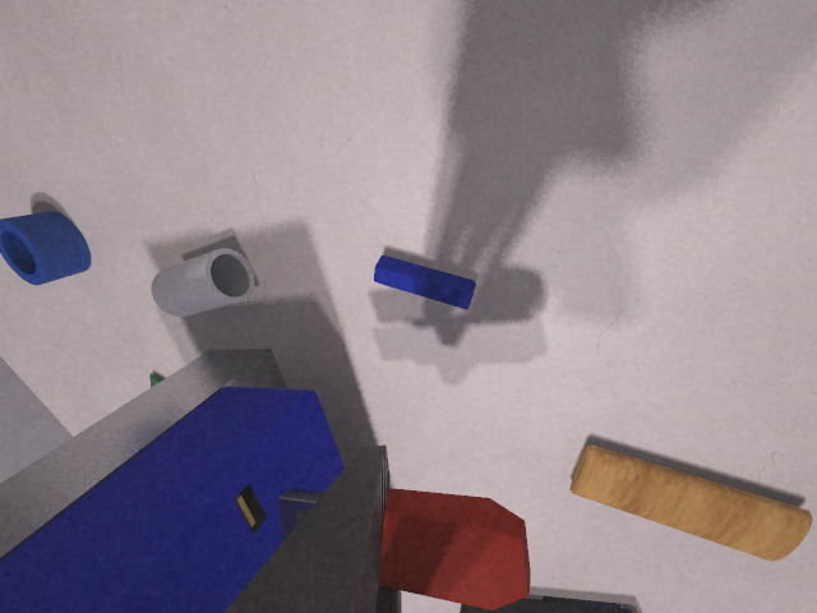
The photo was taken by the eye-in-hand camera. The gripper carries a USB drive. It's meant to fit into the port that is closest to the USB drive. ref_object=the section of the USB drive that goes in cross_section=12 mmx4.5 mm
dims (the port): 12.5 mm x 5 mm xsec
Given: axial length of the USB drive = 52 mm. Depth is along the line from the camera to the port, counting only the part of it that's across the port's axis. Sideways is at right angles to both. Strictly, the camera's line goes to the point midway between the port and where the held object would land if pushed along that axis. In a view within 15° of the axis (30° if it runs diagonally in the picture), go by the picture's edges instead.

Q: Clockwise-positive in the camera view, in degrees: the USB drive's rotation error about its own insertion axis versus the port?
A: 24°

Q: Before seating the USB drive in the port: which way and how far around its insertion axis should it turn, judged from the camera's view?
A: counterclockwise 24°

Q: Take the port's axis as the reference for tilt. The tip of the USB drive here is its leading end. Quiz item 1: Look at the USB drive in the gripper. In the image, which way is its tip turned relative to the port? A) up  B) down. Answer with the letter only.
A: B

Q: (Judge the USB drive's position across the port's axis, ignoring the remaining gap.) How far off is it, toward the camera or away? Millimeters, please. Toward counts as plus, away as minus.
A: +4 mm
